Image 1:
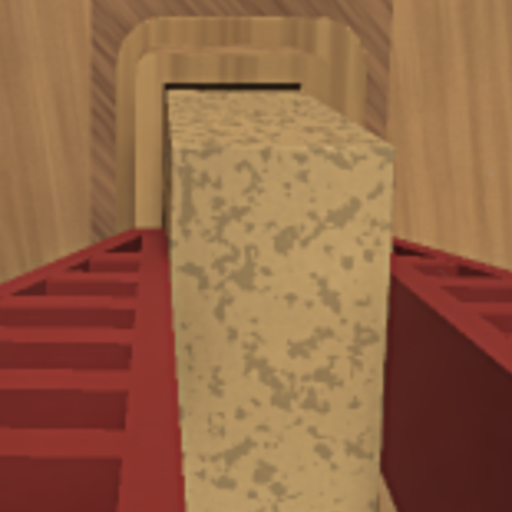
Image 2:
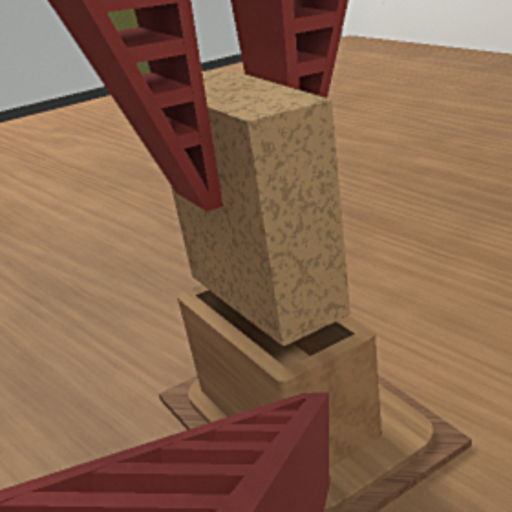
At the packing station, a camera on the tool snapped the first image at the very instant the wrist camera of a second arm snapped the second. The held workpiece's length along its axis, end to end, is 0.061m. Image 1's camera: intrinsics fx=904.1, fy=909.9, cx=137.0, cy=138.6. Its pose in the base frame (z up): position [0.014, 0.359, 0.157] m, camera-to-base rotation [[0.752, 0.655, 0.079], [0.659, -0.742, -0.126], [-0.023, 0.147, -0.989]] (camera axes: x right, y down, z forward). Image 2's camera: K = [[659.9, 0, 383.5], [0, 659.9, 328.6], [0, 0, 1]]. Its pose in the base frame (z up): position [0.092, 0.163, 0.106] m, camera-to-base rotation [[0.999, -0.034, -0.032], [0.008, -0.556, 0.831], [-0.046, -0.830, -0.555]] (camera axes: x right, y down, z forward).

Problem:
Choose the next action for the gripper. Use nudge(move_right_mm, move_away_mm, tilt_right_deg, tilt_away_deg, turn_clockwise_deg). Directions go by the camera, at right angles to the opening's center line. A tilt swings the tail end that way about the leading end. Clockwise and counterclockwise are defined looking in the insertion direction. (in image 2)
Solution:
nudge(0.2, 0.2, 0, 0, 0)
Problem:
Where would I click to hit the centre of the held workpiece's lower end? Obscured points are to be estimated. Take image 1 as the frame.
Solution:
[230, 246]
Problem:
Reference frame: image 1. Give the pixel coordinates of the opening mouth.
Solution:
[229, 235]
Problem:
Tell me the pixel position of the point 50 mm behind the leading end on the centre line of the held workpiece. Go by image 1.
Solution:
[264, 358]
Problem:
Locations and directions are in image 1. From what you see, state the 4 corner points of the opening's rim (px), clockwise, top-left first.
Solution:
[163, 82], [301, 83], [291, 382], [160, 379]
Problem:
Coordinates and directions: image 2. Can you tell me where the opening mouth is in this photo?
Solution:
[270, 313]
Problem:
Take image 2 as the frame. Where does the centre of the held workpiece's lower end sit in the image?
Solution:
[266, 295]
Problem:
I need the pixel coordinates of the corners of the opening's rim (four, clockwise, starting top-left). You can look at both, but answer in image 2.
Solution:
[194, 295], [257, 270], [355, 333], [286, 368]
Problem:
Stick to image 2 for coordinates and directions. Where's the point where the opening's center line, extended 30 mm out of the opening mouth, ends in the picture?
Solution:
[255, 225]
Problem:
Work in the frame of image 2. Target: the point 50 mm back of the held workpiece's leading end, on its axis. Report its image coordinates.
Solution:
[239, 131]
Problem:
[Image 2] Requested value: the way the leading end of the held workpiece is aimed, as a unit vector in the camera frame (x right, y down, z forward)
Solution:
[0.05, 0.83, 0.55]
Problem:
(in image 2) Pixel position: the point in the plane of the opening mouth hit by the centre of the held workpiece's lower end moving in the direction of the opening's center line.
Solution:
[270, 313]
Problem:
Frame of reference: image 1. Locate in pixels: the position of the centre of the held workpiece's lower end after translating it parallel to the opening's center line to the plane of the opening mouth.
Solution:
[227, 236]
